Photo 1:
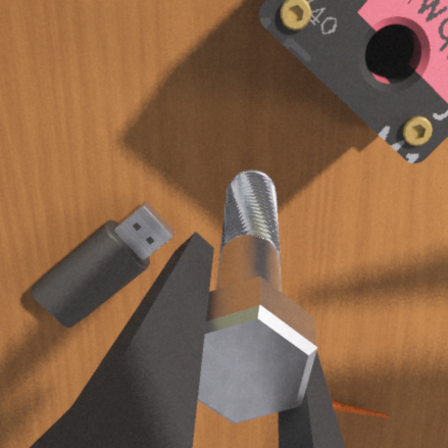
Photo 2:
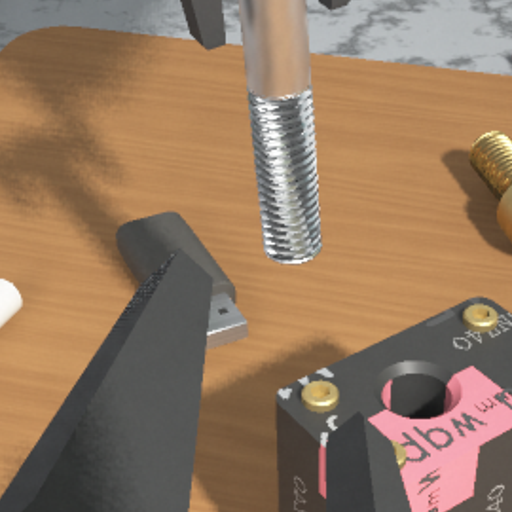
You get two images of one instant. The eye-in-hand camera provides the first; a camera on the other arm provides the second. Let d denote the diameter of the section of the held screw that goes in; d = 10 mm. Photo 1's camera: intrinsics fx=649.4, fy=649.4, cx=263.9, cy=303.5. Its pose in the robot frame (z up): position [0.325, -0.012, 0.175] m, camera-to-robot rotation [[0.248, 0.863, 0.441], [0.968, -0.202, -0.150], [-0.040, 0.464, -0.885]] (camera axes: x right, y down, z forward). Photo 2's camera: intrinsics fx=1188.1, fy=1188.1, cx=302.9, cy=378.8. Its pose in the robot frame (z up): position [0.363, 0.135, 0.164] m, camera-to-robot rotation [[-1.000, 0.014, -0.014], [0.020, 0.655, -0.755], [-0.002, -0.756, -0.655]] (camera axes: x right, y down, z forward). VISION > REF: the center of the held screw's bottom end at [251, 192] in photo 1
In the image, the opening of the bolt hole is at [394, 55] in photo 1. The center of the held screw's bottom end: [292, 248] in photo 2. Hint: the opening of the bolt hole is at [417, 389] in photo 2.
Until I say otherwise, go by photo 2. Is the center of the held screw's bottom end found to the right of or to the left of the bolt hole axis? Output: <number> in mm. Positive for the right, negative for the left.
-20.3

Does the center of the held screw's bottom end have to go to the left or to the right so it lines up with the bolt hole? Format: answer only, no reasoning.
Right

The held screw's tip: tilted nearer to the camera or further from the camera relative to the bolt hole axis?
Further

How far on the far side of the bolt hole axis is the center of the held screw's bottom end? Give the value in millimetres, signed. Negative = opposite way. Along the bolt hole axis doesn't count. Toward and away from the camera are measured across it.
+30.6

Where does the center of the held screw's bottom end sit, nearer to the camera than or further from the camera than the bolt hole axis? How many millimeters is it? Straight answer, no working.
30.6 mm further
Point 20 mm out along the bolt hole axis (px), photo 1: [411, 71]
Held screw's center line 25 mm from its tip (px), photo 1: [250, 246]
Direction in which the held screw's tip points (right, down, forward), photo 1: [-0.01, -0.51, 0.86]
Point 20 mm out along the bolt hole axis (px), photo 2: [426, 280]
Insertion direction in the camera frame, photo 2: [0.00, 0.76, 0.66]
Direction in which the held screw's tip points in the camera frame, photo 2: [0.06, 0.73, 0.68]
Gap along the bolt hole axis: 3.6 mm
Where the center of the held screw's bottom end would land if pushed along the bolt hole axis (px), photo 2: [292, 265]
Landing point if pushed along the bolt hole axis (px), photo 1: [252, 187]

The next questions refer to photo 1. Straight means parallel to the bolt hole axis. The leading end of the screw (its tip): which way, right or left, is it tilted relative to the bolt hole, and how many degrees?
Left, 3°

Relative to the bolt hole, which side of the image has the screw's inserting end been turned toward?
Left
